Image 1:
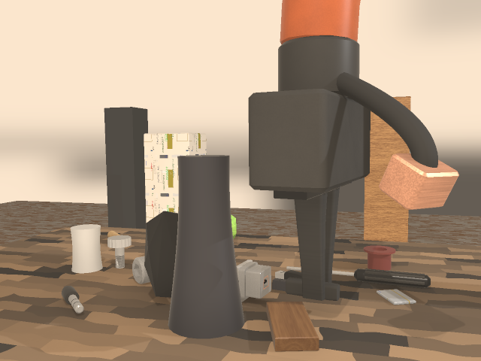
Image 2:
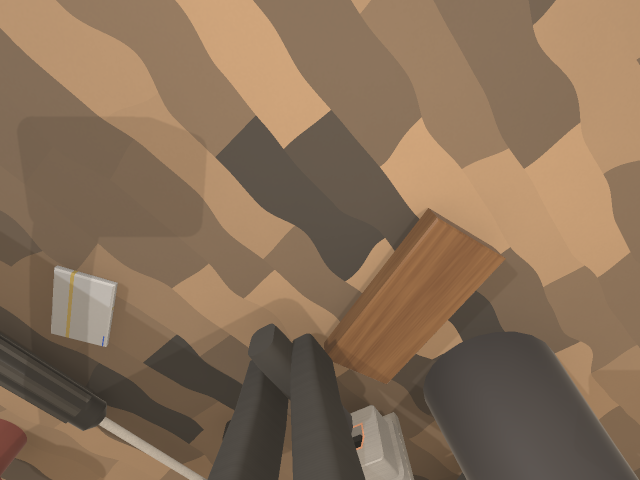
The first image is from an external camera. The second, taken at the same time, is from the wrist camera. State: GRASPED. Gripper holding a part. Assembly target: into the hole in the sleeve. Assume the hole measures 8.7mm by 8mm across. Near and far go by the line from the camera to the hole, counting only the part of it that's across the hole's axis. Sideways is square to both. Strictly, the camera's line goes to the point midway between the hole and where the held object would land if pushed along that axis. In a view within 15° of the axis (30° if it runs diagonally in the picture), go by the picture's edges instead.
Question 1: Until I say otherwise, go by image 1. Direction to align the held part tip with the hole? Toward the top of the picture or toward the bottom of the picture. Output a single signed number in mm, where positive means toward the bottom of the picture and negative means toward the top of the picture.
-0.1

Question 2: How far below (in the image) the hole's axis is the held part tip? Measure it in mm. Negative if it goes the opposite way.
0.1

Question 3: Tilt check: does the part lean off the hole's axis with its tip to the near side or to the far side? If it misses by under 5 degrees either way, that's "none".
none

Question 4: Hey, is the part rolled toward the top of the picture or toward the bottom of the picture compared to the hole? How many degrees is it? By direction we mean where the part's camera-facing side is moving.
0 degrees

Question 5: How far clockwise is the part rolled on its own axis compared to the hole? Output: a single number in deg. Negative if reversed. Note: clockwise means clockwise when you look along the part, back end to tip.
0
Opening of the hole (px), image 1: [266, 282]
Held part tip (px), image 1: [273, 283]
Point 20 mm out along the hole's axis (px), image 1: [289, 285]
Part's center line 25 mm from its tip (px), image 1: [303, 287]
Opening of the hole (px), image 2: [352, 438]
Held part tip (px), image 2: [343, 429]
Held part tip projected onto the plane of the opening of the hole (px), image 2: [352, 438]
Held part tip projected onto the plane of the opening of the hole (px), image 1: [265, 282]
